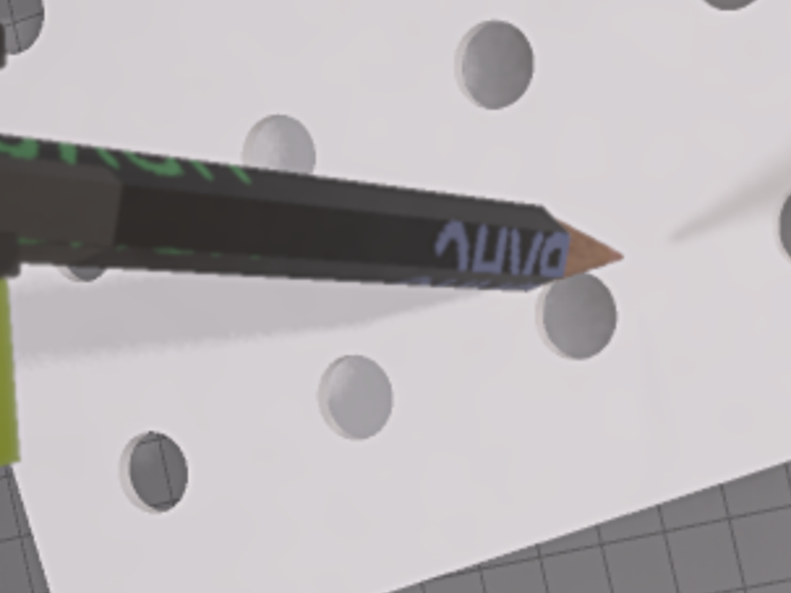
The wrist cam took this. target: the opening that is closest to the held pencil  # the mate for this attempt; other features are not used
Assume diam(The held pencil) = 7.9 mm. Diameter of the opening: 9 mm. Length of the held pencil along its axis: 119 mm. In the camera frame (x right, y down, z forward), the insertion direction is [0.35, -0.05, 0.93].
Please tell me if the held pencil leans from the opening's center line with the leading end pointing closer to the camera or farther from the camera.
Closer
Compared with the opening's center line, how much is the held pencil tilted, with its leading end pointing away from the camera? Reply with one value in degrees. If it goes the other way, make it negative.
-5
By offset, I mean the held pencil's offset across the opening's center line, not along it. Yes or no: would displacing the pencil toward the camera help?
No
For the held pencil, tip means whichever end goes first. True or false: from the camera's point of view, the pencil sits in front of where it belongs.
True
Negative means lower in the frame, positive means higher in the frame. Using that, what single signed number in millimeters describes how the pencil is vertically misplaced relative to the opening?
+5 mm
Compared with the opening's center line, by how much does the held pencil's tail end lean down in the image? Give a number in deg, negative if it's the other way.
-3
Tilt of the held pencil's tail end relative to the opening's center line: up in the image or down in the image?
Up
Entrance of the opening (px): (575, 315)
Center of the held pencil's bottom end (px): (619, 256)
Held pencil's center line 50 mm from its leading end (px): (310, 227)
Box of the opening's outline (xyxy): [534, 270, 617, 360]
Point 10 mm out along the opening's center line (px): (533, 319)
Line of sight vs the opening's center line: 24 degrees
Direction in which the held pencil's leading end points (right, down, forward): [0.44, 0.00, 0.90]
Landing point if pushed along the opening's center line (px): (631, 256)
